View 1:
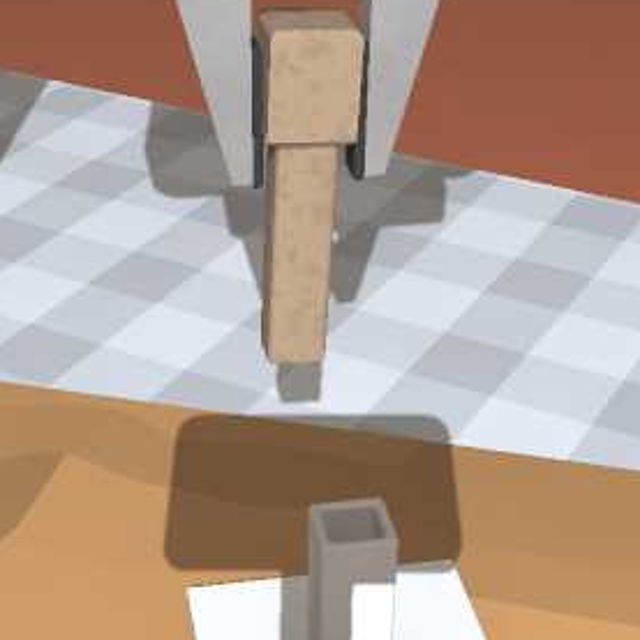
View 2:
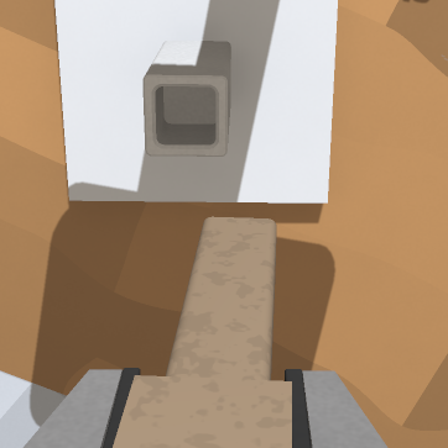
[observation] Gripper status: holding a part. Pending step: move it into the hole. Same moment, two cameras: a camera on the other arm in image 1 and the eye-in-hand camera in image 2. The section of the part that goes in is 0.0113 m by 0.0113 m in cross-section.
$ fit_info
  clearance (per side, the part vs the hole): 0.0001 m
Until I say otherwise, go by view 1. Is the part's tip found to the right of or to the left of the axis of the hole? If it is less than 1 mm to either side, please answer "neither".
Left

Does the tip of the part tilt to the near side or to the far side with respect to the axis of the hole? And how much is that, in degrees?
Near side, 3 degrees

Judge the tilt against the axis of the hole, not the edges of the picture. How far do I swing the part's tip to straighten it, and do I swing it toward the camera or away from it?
3°, away from the camera

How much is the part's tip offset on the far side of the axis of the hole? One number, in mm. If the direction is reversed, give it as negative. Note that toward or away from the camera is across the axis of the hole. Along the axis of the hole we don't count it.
+9.7

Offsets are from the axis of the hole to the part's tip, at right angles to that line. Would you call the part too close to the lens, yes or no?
No

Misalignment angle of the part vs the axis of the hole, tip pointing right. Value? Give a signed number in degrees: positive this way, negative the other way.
-3

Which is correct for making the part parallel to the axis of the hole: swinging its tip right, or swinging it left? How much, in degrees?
Right, 3 degrees

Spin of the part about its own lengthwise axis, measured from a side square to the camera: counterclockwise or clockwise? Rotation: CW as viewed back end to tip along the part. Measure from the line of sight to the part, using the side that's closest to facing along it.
Counterclockwise

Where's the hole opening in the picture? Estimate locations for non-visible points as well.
(353, 522)

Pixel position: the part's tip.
(292, 350)

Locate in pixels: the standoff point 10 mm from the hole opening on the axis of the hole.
(354, 482)

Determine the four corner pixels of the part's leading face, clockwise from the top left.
(259, 338), (315, 336), (325, 362), (268, 364)

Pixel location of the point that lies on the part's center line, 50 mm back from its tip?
(305, 93)

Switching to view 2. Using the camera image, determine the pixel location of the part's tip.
(239, 250)

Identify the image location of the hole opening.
(185, 117)

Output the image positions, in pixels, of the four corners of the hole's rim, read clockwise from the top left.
(154, 87), (215, 87), (215, 146), (156, 145)

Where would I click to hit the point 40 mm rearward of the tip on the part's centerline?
(217, 415)

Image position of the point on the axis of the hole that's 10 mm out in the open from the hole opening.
(181, 131)

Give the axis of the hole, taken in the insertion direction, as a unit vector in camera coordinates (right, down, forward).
[-0.01, -0.35, 0.94]

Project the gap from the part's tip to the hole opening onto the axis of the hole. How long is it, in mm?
35.0 mm

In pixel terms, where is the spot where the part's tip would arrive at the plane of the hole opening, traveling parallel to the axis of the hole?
(240, 176)

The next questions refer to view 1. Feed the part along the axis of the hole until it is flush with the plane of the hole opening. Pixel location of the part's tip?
(292, 494)
